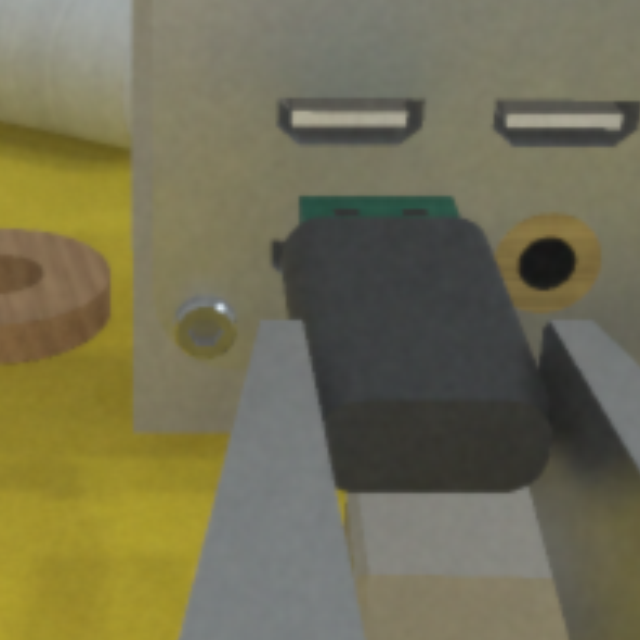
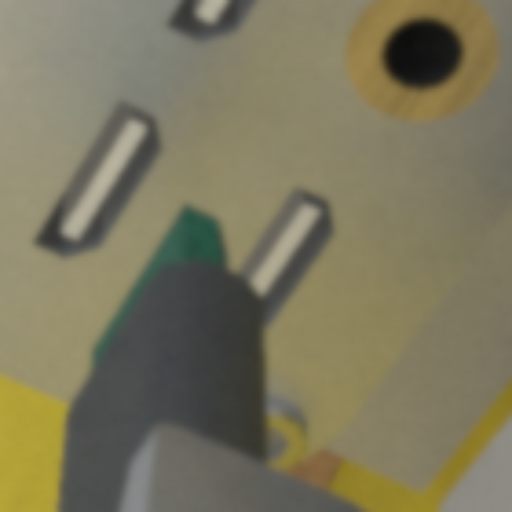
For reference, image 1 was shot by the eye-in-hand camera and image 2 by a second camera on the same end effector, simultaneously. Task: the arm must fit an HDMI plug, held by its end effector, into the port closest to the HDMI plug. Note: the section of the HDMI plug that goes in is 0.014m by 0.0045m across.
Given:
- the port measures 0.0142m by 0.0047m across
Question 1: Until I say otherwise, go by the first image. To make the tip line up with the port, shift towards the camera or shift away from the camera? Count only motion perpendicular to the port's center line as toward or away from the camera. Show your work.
The first image: tip at [374, 217], port at [350, 121]
The second image: tip at [165, 289], port at [103, 186]
Let g be the gap along the axis, d the offset away from the first image's camera, and s the offset to the right in the first image
s ≈ 0.0 mm
In the first image it looks 8.9 mm out along the axis: 0.35 g + 0.94 d = 8.9
In the second image it looks 6.8 mm out along the axis: 0.52 g + 0.1 d - 0.85 s = 6.8
Solving: g = 12.1 mm, d = 5.0 mm
=> towards

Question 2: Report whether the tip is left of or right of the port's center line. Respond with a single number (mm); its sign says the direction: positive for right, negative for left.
0.0

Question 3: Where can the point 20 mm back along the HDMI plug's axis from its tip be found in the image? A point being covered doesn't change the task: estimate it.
[398, 313]

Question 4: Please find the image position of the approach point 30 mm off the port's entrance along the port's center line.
[382, 248]

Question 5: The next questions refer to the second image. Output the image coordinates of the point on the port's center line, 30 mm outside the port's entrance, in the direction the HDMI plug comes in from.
[83, 431]

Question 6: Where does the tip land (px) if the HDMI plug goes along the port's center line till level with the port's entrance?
[168, 198]

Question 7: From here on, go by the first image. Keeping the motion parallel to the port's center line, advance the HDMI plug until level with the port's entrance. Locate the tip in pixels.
[361, 168]

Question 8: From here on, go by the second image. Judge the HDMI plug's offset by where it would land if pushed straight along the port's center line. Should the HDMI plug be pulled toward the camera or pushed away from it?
pulled

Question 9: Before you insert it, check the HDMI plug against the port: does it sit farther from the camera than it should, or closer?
Farther
